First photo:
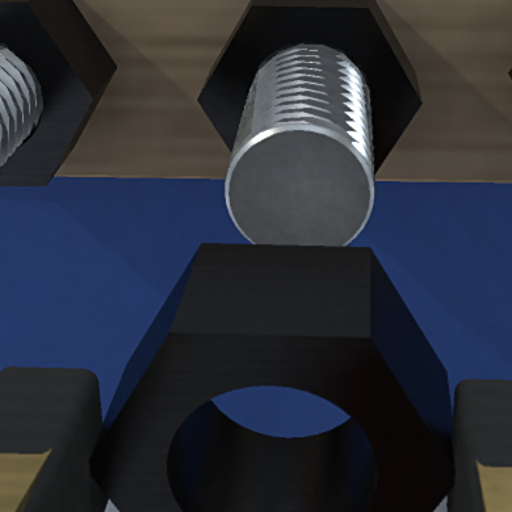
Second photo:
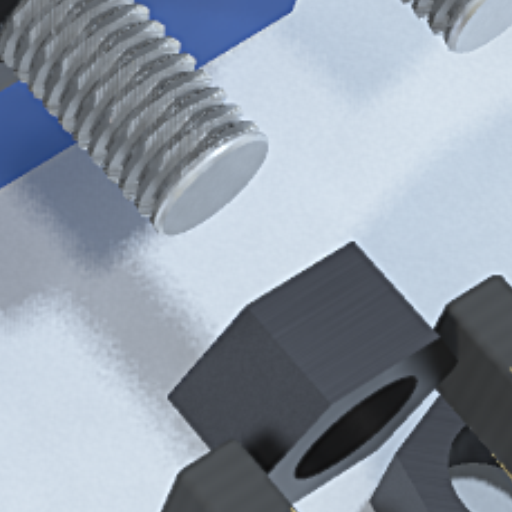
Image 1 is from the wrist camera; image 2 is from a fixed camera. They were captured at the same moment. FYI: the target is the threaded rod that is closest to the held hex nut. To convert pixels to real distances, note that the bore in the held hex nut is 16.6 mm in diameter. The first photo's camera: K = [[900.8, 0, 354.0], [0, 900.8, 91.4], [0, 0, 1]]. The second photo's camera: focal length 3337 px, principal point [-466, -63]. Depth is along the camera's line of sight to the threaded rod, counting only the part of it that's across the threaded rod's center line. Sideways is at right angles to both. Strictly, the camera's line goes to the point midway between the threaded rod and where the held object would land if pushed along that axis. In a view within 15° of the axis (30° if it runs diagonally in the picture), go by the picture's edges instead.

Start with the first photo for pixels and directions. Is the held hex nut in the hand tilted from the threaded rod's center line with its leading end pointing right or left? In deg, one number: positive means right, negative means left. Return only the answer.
1
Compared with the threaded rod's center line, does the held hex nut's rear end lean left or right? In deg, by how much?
Left, 1 deg
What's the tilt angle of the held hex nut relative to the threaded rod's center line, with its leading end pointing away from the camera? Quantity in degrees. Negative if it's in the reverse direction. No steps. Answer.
0
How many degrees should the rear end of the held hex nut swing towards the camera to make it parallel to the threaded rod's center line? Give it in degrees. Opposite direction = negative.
0
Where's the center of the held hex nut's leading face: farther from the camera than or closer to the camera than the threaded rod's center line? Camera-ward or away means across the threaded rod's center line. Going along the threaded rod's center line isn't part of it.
Farther
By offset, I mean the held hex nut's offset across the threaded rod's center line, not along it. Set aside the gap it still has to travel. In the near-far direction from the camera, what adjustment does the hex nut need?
Move it nearer the camera.
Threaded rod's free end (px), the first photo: [299, 195]
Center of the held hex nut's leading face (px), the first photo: [287, 365]
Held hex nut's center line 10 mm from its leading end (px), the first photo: [276, 441]
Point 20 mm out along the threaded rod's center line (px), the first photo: [287, 305]
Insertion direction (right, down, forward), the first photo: [-0.01, -0.34, 0.94]
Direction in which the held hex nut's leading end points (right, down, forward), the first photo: [0.02, -0.34, 0.94]
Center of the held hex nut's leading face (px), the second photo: [271, 331]
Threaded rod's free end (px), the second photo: [215, 188]
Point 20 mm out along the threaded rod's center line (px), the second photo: [343, 326]
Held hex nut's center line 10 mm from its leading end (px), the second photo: [333, 402]
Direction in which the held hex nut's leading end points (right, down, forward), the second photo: [-0.55, -0.69, 0.47]
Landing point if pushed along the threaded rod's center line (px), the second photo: [191, 242]
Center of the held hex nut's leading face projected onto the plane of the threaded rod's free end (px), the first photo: [294, 288]
